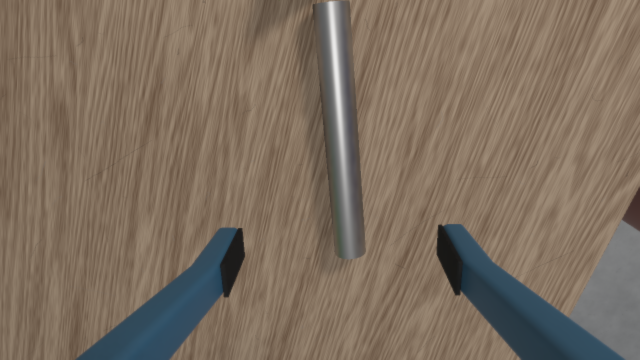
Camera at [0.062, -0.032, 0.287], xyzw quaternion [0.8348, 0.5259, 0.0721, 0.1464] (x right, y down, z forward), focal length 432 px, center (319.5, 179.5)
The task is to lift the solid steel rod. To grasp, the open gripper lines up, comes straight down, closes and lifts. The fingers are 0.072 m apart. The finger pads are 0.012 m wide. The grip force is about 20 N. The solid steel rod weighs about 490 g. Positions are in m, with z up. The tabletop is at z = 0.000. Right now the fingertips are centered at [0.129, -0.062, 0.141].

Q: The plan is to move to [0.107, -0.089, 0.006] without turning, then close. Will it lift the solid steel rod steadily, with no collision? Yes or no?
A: No

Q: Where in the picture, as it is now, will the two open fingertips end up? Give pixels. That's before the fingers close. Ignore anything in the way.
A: [233, 136] and [341, 134]

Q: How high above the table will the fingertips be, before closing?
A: 0.006 m
